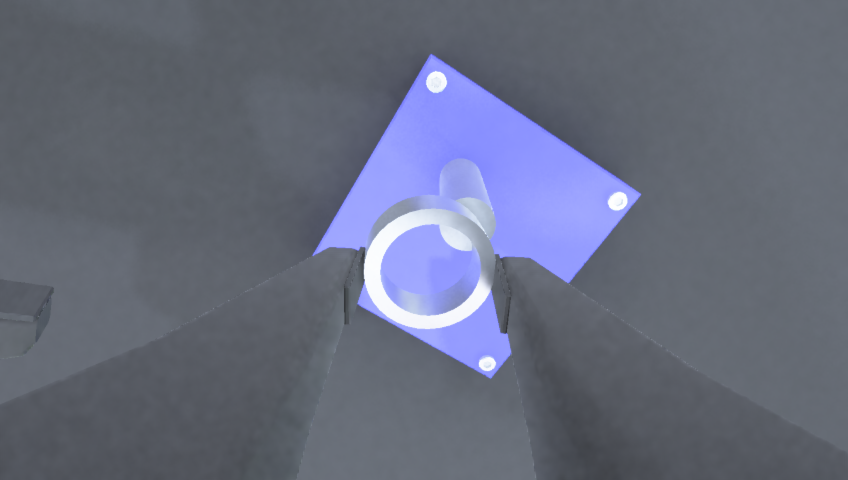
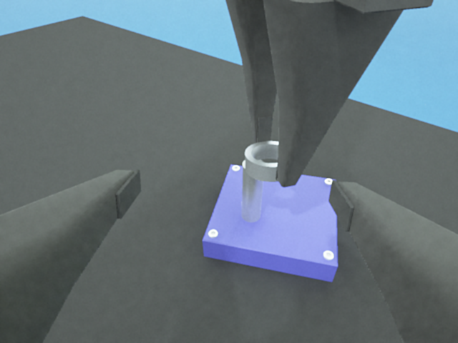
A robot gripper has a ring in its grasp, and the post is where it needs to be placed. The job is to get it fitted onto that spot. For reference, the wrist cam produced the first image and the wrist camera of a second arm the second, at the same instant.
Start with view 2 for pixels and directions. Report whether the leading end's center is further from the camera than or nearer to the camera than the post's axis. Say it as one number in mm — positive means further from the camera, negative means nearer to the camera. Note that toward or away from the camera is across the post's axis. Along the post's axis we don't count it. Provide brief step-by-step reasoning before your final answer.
View 2: leading end at (269, 168), post at (253, 164)
View 1: leading end at (426, 253), post at (467, 224)
Let g be the gap along the axis, d the offset away from view 2's camera, and s the offset to the right in view 2
s ≈ 9.5 mm
In view 2 it looks -1.7 mm out along the axis: 0.78 g + 0.63 d - 0.02 s = -1.7
In view 1 it looks -10.3 mm across the axis (right is positive): 0.81 d - 0.58 s = -10.3
Solving: g = 2.8 mm, d = -5.9 mm
So: -5.9
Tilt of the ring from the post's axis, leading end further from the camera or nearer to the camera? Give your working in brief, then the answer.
If it were straight, the ring would be seen about 51° from end-on
It's seen about 58° from end-on
Its rear end leans 58 - 51 = 7° further from the camera, so its leading end points nearer to the camera
So: Nearer
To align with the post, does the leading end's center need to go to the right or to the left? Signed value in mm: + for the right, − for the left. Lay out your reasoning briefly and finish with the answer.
Leading end at (269, 168), post at (253, 164)
Gap along the axis ≈ 2.8 mm
Pushed straight on, it lands at (269, 172)
Its miss has a component of 16.4 px to the right
Scale that way ≈ 1.74 px/mm
Offset = 16.4 / 1.74 = 9.4 mm
So: -9.4
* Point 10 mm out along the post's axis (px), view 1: (470, 240)
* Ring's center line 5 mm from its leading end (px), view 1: (428, 262)
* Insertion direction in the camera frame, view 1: [0.04, -0.36, 0.93]
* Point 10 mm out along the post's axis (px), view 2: (254, 150)
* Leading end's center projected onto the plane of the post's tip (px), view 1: (426, 248)
